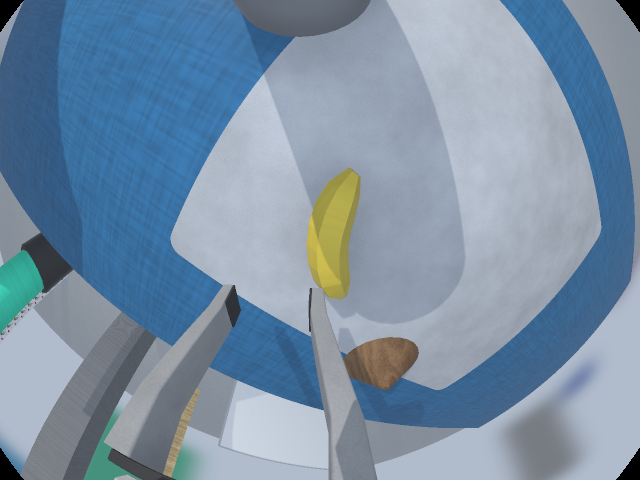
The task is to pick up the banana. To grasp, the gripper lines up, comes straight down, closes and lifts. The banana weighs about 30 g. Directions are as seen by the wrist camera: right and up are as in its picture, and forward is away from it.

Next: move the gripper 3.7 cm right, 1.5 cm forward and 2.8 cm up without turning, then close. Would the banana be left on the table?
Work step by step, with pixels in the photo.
Open fingertips: (297, 253) and (366, 253)
Their height above the table: 0.6 cm
Way in: clear.
The fingers overlap it by 1.7 cm from their tips.
Width at the pads: 2.7 cm
Once gripped, the pads press on it head-on.
Weight: about 30 g
Center of mass: (332, 244), 0.7 cm horizontally from the middle of where it's gripped
The pads can hold that.
Answer: No.

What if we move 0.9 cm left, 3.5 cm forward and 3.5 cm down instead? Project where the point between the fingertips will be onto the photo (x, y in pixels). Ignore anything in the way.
(272, 331)
